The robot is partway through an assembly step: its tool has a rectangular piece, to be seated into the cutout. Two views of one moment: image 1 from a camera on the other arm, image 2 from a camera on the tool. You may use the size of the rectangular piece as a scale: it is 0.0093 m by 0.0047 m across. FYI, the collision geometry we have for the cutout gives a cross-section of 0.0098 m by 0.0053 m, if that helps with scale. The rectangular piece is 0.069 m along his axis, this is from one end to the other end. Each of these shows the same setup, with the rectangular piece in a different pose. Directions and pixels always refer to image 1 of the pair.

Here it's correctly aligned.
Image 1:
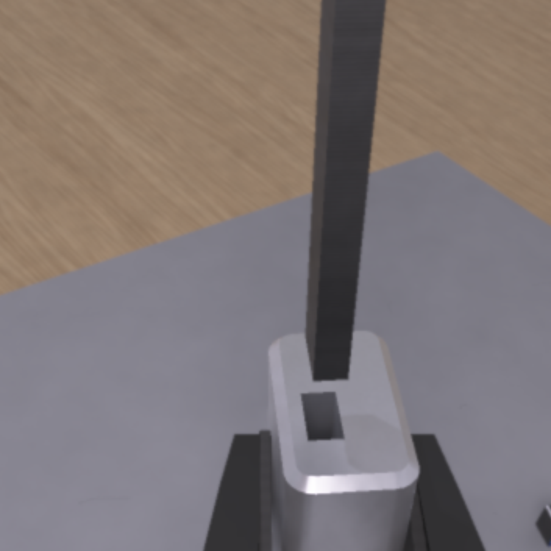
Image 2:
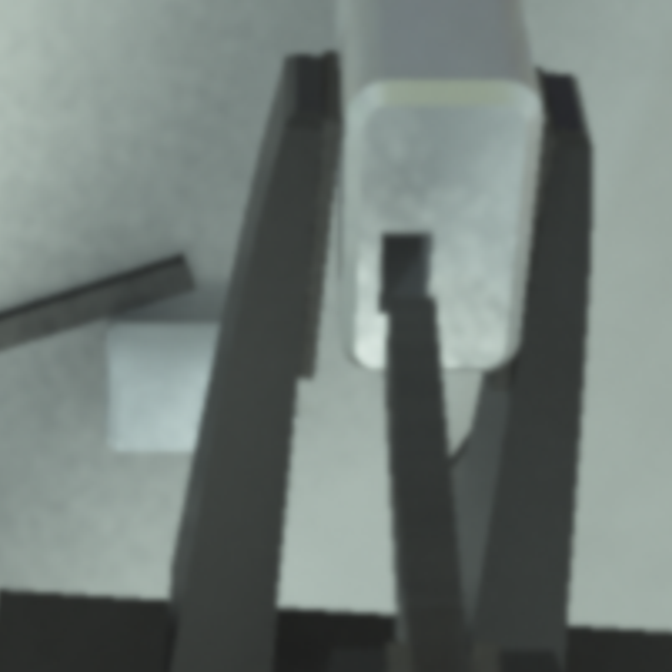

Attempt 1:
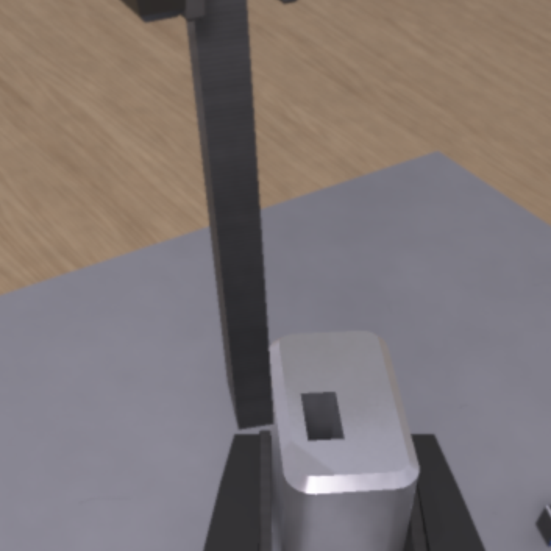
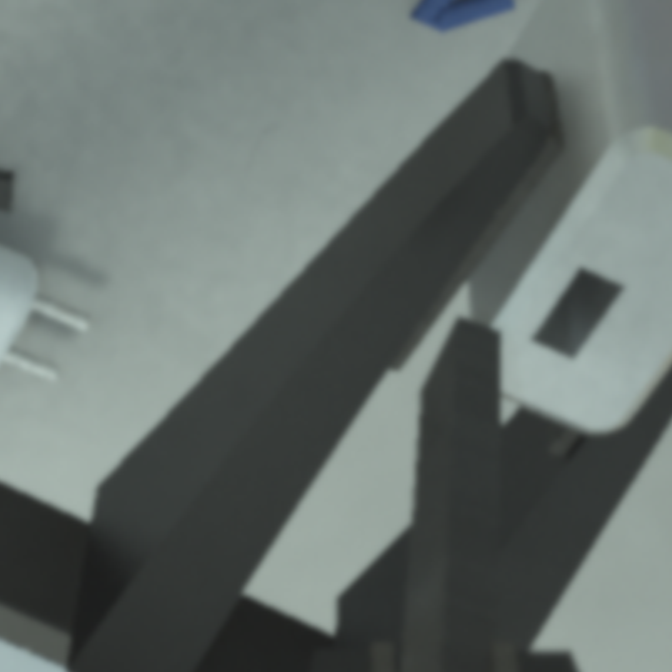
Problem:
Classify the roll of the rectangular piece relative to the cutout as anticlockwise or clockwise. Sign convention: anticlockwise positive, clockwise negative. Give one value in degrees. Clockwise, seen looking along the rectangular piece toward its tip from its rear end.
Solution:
6
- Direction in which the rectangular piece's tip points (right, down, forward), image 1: [0.05, 0.65, 0.76]

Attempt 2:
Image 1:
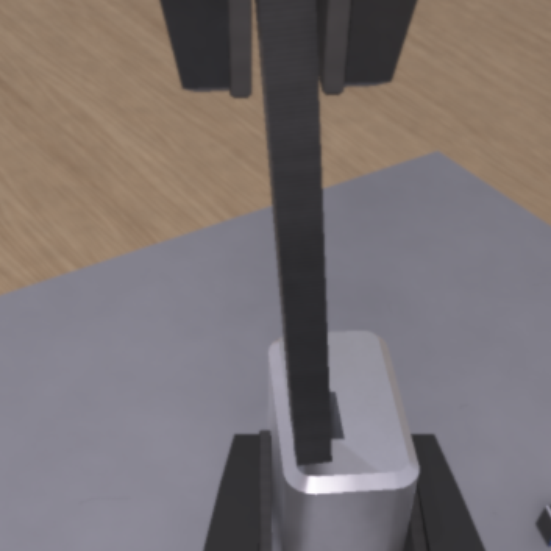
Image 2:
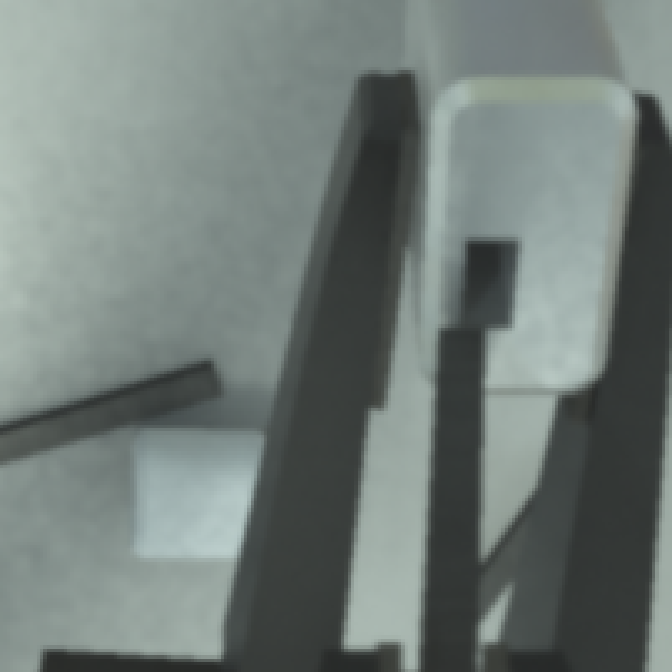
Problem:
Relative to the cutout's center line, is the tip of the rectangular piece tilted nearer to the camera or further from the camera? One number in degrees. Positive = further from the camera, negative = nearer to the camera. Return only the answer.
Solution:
1
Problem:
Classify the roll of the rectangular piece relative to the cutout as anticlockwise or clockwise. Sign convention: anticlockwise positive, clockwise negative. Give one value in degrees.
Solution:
0
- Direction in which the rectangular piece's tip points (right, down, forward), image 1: [0.08, 0.64, 0.77]

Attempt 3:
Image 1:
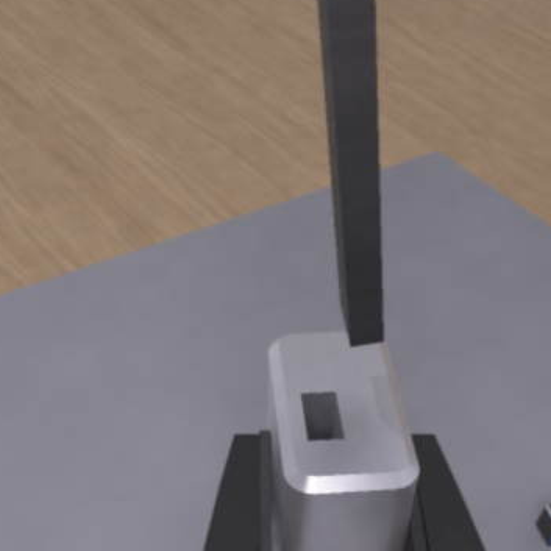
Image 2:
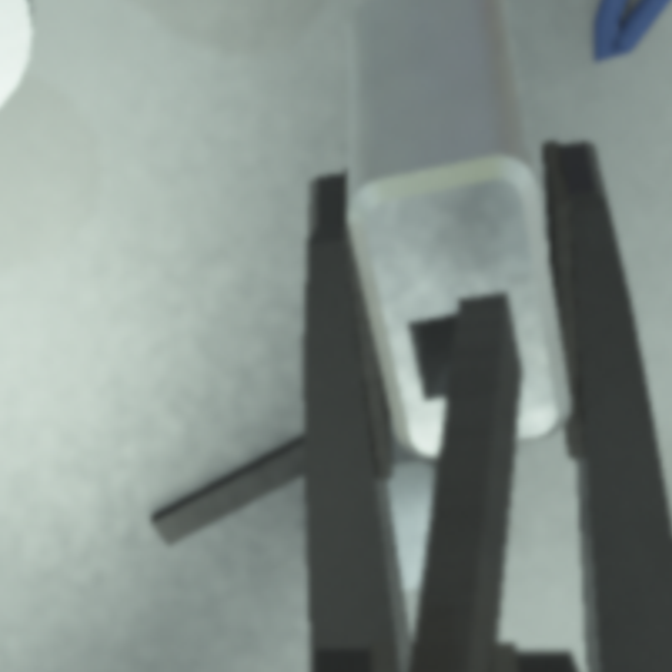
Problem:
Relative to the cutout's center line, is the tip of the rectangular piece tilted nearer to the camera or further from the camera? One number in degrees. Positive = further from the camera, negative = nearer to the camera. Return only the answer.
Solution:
5
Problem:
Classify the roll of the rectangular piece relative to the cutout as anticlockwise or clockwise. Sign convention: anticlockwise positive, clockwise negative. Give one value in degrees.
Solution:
1
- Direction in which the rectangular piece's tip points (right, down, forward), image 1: [0.13, 0.59, 0.80]

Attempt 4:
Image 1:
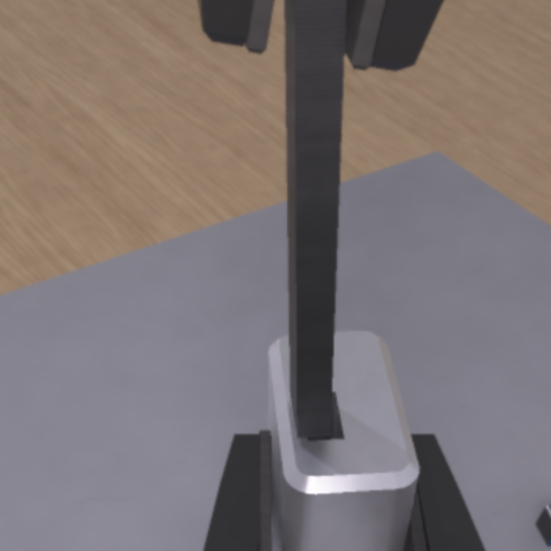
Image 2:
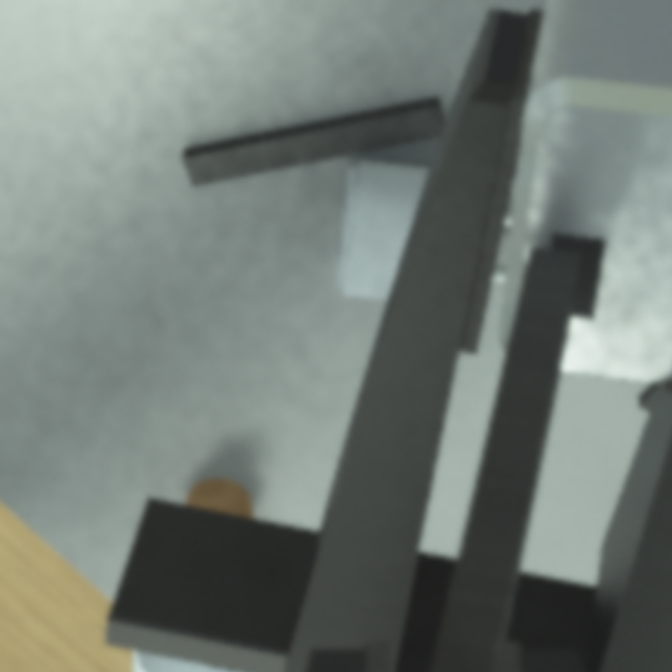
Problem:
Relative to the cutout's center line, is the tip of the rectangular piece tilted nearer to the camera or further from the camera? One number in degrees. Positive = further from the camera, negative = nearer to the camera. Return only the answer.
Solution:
1
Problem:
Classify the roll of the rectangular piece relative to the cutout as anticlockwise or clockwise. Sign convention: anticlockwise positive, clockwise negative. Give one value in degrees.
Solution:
1
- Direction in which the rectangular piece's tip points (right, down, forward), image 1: [0.03, 0.64, 0.77]

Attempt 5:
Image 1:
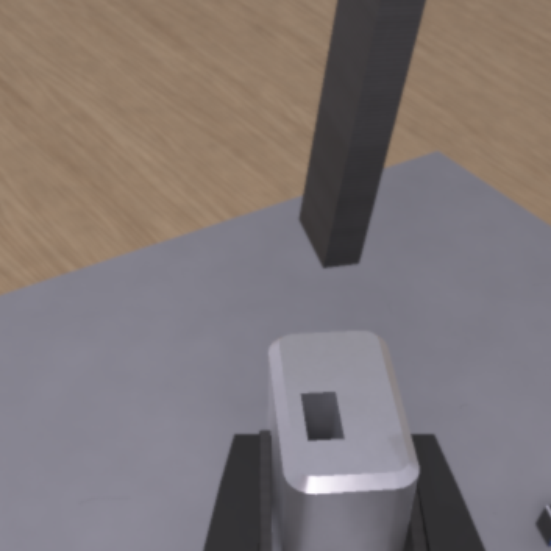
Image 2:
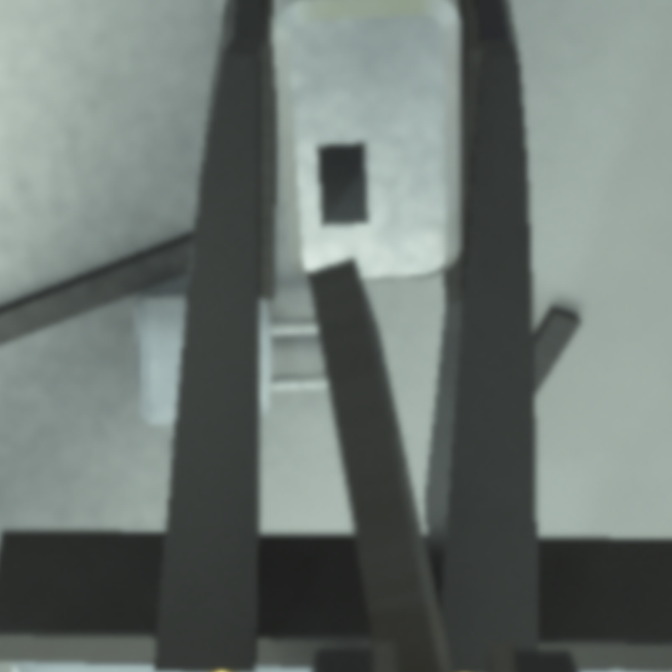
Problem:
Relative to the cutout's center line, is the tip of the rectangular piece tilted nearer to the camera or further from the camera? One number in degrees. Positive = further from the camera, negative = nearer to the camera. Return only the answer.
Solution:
4
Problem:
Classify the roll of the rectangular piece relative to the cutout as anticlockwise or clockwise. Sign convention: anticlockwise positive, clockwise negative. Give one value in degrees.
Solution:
13
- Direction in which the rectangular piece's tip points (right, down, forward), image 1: [-0.11, 0.58, 0.80]
